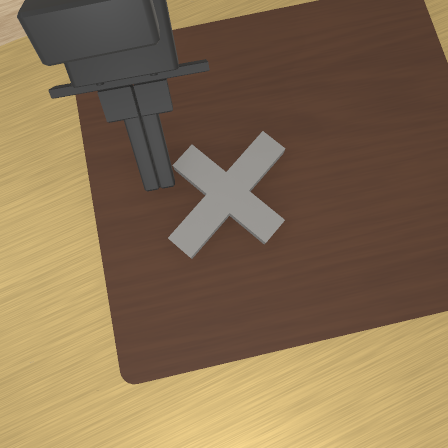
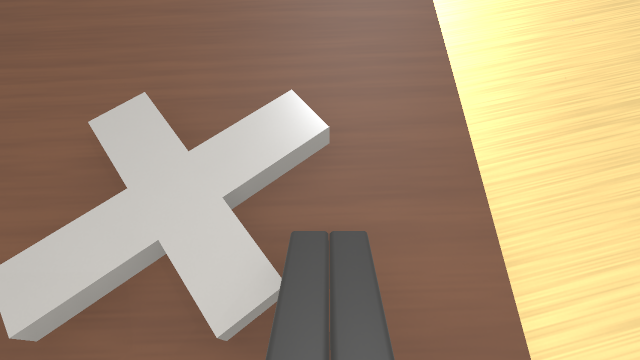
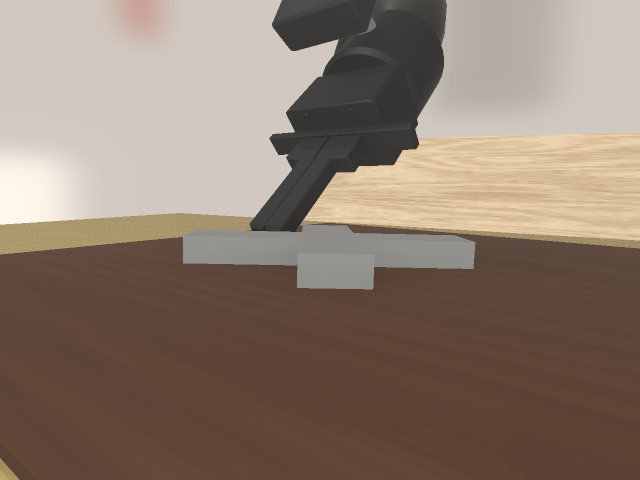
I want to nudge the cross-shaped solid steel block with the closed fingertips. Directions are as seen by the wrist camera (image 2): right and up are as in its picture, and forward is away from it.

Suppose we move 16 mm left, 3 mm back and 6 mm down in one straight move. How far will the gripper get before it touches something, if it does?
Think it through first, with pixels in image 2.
Path of the gripper's tip: (329, 242) to (279, 262)
Height above the table: 6 mm to 6 mm
After 3 mm, a finger hits the cross-shaped solid steel block at (282, 281).
Answer: About 3 mm
